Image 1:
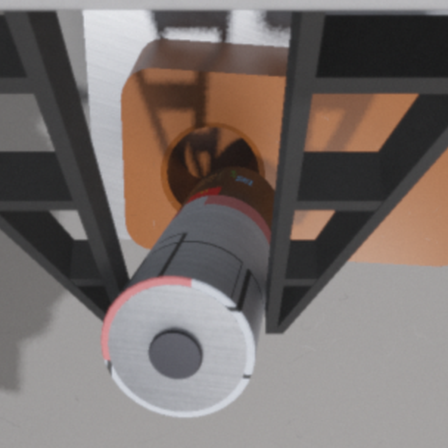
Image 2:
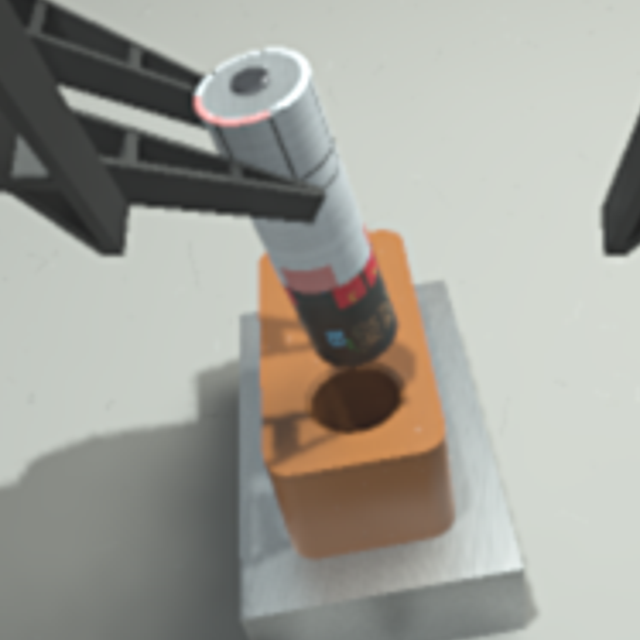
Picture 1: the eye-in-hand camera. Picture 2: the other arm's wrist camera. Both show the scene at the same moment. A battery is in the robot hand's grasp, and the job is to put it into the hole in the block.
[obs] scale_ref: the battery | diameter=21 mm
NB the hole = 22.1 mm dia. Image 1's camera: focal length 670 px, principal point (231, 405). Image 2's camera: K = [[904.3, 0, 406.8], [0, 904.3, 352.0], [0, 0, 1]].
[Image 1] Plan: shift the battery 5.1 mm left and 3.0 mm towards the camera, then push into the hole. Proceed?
Not yet. Swing the battery's back end 6.8° right and 7.7° away from the camera, pivoting on its tip. Then make that move, and push it straight in.
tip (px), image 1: (234, 214)
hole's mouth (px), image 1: (212, 176)
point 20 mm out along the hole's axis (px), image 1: (210, 209)
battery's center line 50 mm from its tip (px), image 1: (199, 297)
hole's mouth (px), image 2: (354, 395)
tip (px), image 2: (355, 333)
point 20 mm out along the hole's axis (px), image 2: (342, 334)
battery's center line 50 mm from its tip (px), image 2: (287, 170)
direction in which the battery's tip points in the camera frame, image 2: [0.22, 0.61, 0.76]
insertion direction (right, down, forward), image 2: [0.11, 0.72, 0.68]
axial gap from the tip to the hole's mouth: 15.2 mm
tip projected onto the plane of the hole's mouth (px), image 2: (364, 378)
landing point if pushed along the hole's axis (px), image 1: (234, 189)
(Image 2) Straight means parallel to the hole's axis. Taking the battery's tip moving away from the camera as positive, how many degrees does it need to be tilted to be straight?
-6.7°
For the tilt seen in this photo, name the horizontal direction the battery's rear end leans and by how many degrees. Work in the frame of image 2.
Left, 7.8°
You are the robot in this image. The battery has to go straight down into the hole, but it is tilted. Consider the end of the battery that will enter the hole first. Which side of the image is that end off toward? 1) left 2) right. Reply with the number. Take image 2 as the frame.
2
